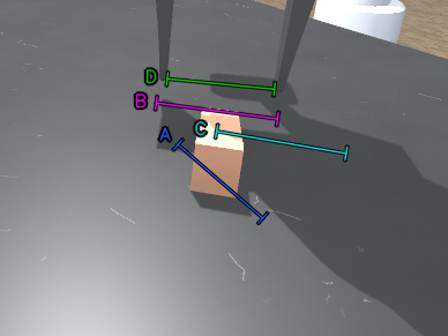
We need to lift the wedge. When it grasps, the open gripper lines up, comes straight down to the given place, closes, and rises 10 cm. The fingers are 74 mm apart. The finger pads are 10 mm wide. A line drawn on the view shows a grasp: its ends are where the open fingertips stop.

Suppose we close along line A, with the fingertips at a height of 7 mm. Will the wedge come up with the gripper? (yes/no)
no
